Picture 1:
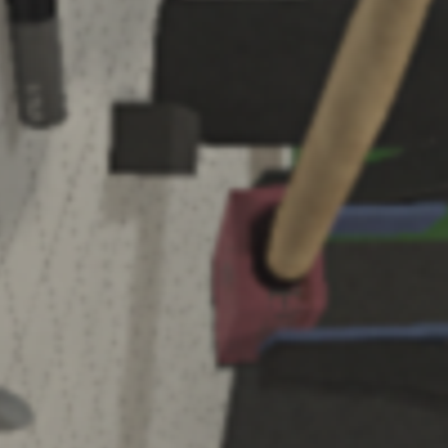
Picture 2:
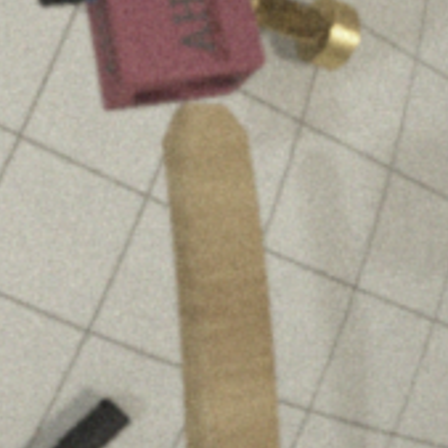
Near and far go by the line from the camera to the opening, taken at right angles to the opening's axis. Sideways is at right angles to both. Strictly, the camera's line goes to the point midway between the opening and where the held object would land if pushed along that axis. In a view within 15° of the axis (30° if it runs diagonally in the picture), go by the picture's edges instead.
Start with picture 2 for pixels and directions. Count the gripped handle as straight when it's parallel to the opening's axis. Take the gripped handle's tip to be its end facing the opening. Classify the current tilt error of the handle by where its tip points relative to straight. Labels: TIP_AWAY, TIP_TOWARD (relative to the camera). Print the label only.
TIP_AWAY
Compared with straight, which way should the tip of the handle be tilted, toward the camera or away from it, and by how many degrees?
Toward the camera, 4°
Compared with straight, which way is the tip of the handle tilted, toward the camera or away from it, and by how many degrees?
Away from the camera, 4°
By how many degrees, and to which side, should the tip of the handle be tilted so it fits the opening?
3° to the left
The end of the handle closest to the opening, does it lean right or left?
It leans right.
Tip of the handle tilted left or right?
Right
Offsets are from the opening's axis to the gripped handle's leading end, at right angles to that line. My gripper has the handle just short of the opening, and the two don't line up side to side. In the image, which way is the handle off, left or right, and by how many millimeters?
Right, 2 mm
